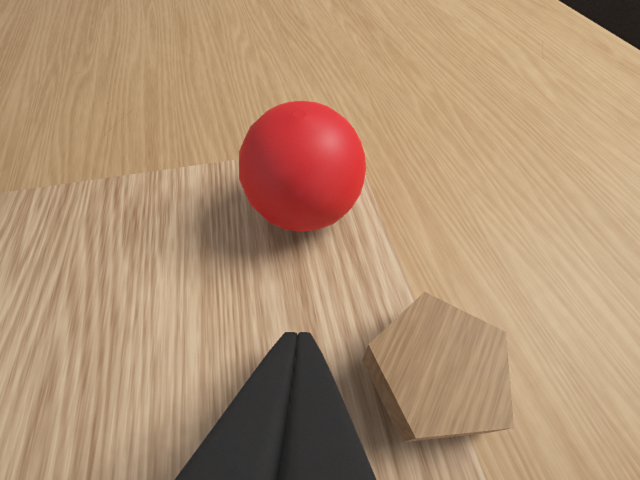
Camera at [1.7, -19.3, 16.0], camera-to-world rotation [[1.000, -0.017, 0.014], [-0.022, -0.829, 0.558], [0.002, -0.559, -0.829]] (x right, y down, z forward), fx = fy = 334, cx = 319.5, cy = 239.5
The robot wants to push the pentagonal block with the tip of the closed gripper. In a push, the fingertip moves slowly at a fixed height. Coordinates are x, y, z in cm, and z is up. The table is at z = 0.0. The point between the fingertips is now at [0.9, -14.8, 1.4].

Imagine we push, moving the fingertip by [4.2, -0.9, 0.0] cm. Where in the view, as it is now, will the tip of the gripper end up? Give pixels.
[397, 360]

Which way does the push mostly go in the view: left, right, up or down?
right

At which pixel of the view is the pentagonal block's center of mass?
[435, 368]

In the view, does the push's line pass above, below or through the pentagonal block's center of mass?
Through it

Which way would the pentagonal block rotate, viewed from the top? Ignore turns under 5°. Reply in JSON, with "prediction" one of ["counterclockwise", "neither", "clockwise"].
{"prediction": "neither"}
